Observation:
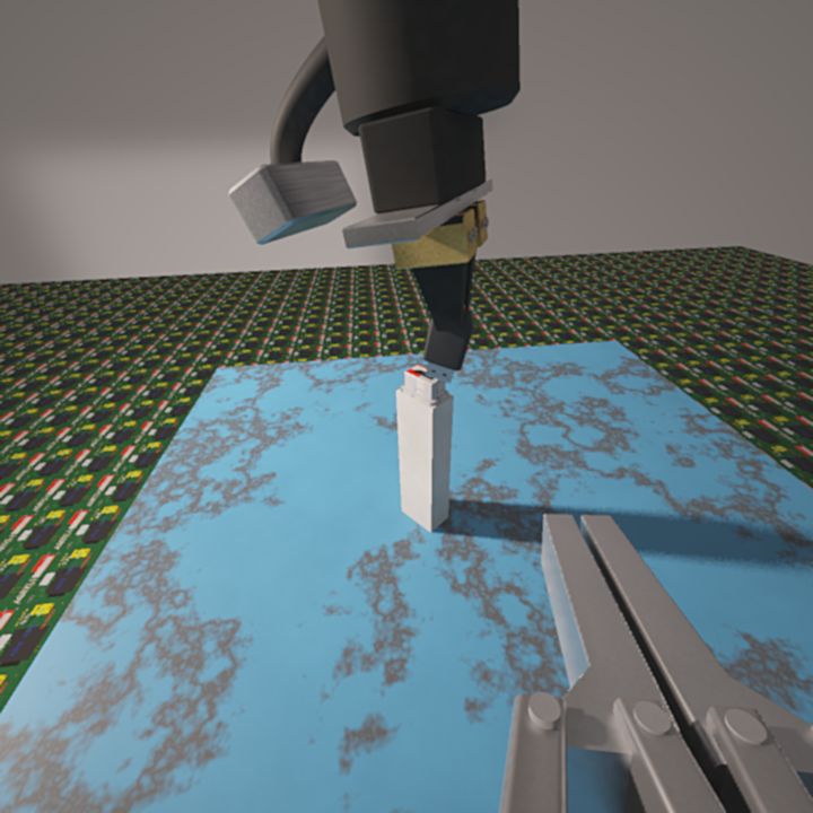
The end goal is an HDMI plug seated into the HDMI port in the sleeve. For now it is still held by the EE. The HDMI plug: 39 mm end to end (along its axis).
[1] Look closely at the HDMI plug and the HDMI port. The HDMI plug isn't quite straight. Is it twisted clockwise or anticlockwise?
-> anticlockwise
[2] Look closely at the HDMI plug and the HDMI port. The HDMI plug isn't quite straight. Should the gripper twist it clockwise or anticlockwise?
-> clockwise
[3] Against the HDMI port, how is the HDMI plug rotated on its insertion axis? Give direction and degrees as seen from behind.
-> Anticlockwise 26°
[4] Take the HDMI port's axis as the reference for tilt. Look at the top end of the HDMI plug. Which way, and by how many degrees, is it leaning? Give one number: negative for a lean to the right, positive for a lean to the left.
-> -11°
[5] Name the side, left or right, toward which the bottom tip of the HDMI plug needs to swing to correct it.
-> right
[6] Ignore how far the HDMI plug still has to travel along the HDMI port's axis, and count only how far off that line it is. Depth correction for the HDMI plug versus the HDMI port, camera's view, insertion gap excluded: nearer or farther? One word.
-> farther
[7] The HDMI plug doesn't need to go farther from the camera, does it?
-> Yes, it does.
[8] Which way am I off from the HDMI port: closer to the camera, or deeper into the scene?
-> Closer to the camera.
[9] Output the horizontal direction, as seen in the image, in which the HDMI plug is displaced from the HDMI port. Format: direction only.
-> right
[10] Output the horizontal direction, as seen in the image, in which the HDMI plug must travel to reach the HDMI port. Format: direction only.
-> left
